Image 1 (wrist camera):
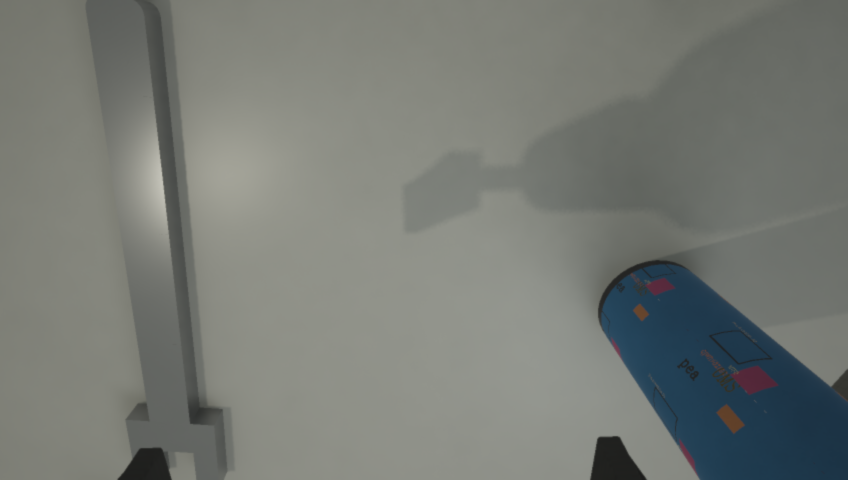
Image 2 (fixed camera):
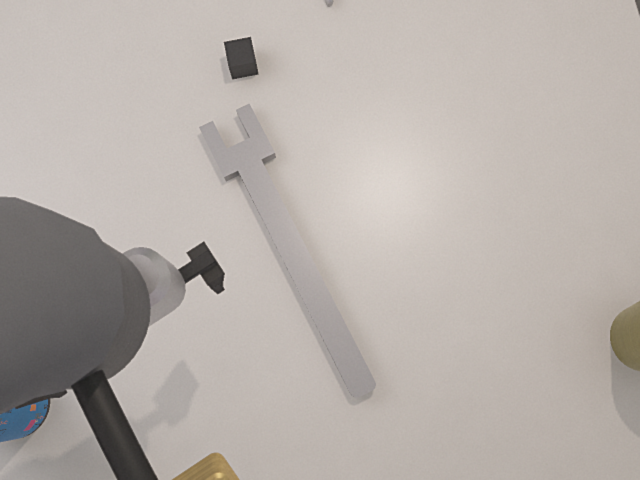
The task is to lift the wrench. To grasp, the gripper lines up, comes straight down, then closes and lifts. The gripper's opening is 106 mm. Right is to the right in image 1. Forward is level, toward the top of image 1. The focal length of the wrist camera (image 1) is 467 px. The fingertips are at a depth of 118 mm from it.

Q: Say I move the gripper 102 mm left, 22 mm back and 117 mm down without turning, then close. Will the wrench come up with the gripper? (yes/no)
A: yes

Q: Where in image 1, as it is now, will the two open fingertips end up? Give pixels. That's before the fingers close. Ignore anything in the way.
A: [87, 310] and [301, 306]

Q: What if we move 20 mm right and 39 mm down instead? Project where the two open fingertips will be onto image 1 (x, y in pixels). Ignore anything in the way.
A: [290, 375] and [611, 367]

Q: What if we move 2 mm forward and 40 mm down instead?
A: [228, 367] and [550, 359]

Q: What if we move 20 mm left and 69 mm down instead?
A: [205, 325] and [479, 319]

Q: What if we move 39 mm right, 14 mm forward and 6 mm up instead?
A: [316, 453] and [773, 442]
